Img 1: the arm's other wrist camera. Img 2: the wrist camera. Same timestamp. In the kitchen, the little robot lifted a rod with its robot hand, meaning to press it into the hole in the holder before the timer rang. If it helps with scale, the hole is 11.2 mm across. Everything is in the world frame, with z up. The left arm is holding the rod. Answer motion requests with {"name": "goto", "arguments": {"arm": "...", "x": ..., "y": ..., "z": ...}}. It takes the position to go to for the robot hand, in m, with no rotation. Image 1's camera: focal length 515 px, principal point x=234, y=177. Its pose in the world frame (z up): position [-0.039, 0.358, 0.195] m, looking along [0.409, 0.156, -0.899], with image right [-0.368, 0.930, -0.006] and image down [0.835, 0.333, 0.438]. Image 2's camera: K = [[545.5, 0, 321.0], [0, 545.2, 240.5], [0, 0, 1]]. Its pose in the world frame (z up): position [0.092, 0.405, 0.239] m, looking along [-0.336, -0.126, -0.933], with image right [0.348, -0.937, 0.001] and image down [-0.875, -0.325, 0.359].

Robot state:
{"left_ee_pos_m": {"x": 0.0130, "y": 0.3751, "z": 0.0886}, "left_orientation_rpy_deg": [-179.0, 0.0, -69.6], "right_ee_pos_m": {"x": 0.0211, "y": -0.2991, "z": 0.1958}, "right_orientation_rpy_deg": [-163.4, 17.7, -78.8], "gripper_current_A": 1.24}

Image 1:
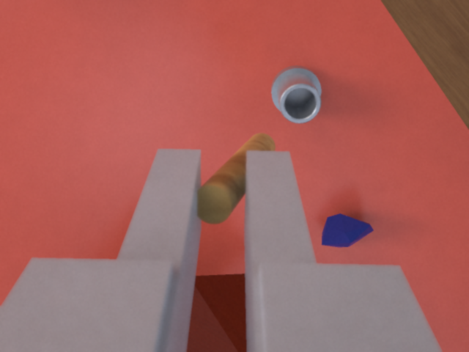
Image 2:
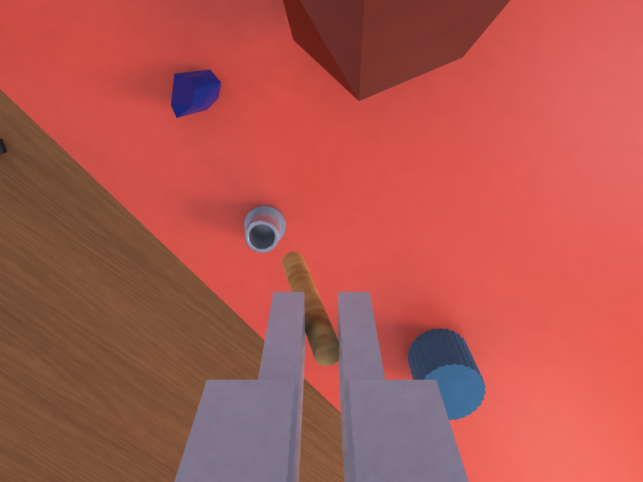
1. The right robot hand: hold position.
{"name": "goto", "arguments": {"arm": "right", "x": 0.0211, "y": -0.2991, "z": 0.1958}}
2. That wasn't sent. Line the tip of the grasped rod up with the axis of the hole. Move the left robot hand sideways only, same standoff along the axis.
{"name": "goto", "arguments": {"arm": "left", "x": 0.0050, "y": 0.3883, "z": 0.0886}}
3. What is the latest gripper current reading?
1.24 A
